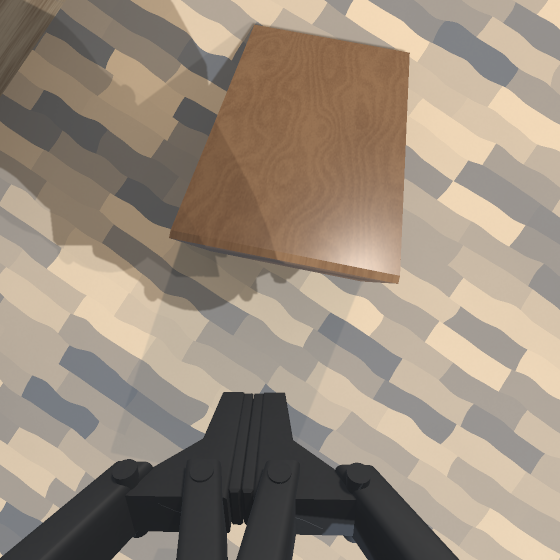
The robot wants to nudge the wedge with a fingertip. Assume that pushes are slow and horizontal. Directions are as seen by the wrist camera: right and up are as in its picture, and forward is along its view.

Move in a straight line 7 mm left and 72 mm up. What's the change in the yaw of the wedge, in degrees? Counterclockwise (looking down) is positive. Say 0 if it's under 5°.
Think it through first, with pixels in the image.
The push goes from (254, 408) to (229, 136).
In the image, it goes mostly up.
The center of mass is at (302, 176). Projected to the push's height, it's at (305, 150).
The push's line passes left of the center of mass.
Pushing up, left of the center of mass, turns it clockwise.
Answer: -24
